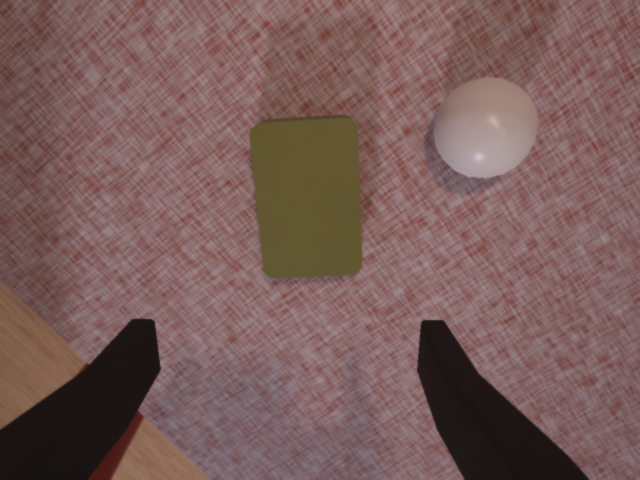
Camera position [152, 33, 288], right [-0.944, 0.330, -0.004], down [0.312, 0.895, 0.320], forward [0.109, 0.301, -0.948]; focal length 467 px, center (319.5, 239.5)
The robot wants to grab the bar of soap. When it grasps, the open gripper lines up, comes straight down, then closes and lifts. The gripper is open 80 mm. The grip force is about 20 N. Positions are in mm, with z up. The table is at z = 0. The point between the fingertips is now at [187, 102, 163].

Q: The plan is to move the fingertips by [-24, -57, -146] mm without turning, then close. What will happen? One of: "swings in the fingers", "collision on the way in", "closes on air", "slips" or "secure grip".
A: slips

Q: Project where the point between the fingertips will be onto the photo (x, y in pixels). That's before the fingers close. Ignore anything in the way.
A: [310, 110]

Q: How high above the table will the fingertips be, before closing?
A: 17 mm

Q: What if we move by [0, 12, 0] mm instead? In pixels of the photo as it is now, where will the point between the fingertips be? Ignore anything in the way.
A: [301, 378]

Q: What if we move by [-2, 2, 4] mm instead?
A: [296, 357]
